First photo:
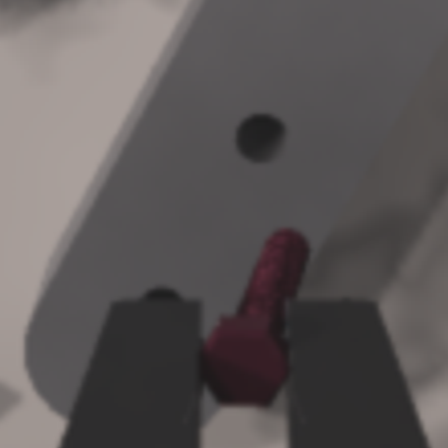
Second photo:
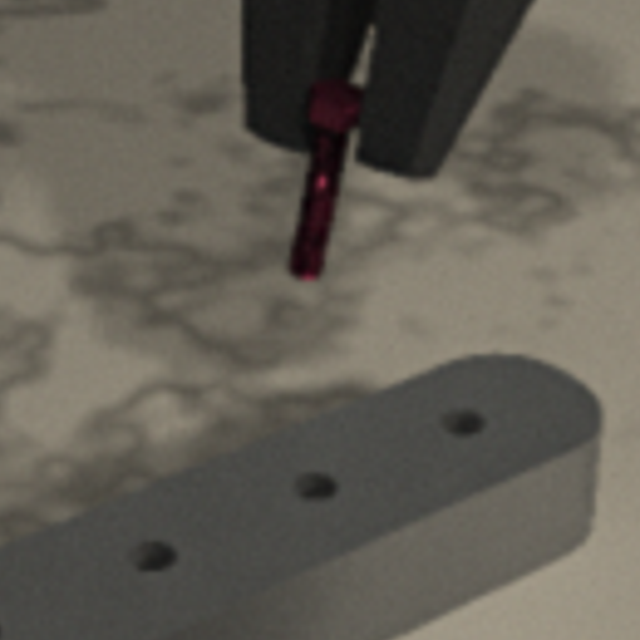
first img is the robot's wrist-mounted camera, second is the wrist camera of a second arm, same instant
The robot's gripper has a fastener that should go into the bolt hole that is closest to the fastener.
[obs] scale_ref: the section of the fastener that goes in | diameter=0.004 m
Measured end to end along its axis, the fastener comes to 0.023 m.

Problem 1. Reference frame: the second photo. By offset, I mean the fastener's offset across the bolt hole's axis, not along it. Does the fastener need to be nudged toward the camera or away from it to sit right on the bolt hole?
Toward it

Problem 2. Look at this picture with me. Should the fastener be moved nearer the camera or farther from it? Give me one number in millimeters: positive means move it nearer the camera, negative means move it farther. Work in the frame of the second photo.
+1.1 mm

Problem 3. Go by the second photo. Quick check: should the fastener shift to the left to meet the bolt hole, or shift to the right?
It should shift to the right.

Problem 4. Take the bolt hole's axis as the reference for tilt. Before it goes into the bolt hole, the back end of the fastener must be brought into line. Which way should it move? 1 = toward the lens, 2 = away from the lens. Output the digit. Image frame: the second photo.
2

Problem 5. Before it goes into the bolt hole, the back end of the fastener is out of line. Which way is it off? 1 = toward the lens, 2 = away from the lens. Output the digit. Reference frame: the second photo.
1

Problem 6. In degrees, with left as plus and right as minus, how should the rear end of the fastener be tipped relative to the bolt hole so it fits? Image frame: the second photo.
+9°

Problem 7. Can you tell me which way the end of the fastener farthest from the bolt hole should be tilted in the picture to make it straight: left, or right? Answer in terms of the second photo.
Left
